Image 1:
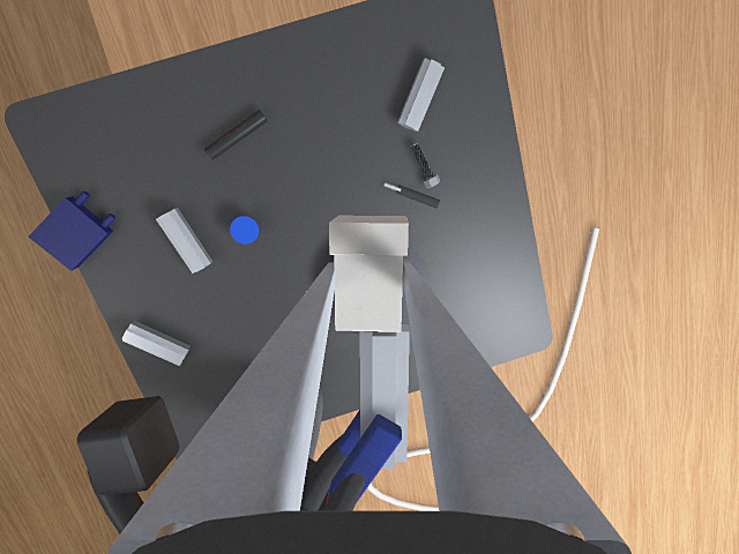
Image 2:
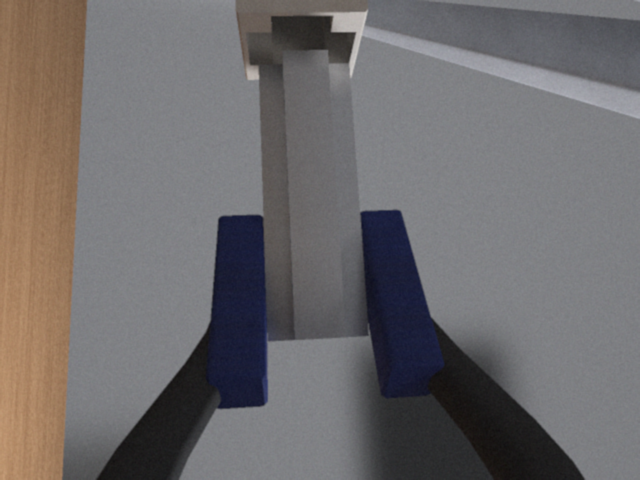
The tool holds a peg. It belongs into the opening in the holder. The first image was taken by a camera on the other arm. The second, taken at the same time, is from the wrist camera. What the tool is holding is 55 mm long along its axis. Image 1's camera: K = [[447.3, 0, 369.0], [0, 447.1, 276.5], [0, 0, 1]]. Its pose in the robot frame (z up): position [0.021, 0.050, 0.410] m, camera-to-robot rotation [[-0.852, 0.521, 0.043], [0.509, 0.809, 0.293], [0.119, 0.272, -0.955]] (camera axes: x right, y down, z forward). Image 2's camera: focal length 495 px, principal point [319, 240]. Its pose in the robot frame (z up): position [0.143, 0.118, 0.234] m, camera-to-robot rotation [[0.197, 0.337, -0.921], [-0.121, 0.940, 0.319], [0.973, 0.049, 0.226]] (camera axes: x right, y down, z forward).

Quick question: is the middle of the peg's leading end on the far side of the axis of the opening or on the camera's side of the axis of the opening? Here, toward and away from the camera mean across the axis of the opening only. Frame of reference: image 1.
Camera's side
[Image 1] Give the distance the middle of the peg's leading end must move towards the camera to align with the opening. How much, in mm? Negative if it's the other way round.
-0.8
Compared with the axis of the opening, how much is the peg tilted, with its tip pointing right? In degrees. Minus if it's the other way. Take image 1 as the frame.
-0.5
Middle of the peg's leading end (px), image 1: [384, 327]
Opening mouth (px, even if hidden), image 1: [369, 321]
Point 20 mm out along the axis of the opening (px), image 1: [369, 369]
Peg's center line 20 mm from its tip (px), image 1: [384, 376]
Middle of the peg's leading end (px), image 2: [303, 75]
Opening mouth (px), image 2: [300, 49]
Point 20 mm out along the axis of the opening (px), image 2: [305, 143]
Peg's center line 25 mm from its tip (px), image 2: [309, 188]
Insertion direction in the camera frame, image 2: [-0.05, -0.98, 0.20]
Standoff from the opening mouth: 2.3 mm
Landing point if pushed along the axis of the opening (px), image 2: [302, 65]
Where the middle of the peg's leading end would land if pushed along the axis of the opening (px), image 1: [384, 322]
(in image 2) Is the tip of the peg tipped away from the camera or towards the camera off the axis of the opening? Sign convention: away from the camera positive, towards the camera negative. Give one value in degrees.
-0.5
